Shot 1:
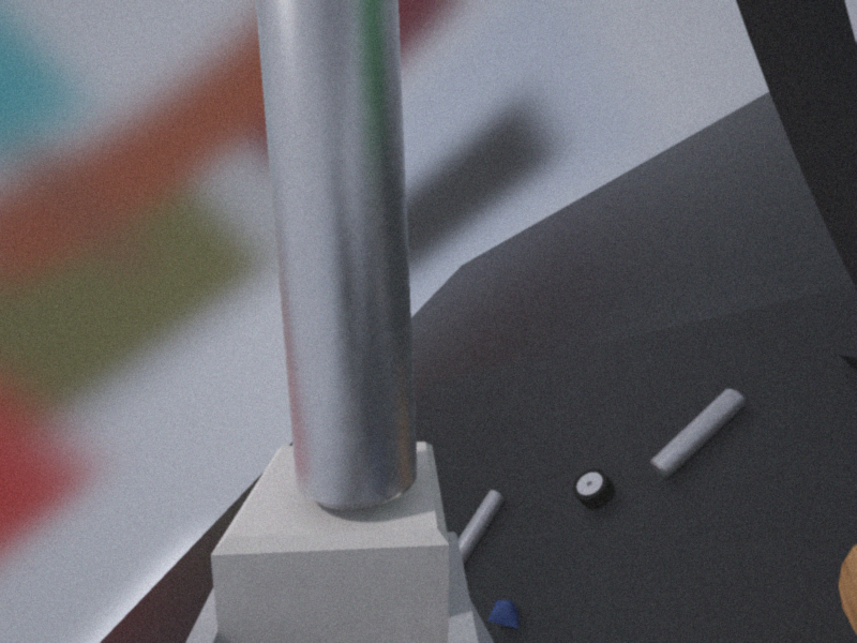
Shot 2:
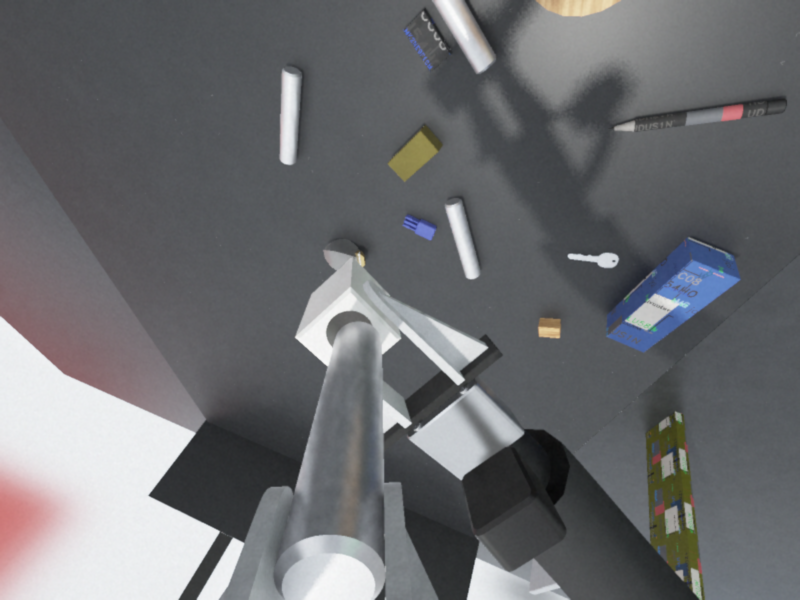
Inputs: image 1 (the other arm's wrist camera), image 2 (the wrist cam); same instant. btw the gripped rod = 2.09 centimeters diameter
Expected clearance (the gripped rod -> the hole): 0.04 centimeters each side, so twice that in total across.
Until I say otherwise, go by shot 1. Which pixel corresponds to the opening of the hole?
[359, 474]

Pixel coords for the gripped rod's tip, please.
[358, 482]

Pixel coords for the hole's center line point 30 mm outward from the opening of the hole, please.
[355, 317]

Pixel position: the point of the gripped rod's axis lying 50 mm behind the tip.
[340, 188]

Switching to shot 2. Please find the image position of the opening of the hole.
[349, 333]

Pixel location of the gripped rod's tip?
[358, 341]

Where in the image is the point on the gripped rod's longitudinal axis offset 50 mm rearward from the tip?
[351, 402]

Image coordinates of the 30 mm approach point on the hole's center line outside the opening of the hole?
[348, 363]

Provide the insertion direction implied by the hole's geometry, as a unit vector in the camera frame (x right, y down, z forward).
[-0.10, -0.32, 0.94]

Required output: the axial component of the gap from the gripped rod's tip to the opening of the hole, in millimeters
1.4 mm

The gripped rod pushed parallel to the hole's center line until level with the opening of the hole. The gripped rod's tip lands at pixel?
[358, 340]

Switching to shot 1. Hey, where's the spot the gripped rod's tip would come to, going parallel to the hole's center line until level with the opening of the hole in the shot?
[358, 489]

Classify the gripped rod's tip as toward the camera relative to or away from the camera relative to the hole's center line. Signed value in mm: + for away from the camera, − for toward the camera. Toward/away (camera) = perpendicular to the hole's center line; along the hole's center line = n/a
-5.3

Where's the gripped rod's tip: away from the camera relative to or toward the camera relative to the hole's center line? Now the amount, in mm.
Toward, 5.3 mm

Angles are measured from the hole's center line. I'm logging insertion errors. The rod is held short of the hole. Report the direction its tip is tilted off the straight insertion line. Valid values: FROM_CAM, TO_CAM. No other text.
TO_CAM

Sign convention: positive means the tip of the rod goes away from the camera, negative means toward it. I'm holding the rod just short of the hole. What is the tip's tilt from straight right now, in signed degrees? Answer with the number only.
-2

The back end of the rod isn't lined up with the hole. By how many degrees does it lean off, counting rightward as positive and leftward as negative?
-2°

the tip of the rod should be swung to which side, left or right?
left
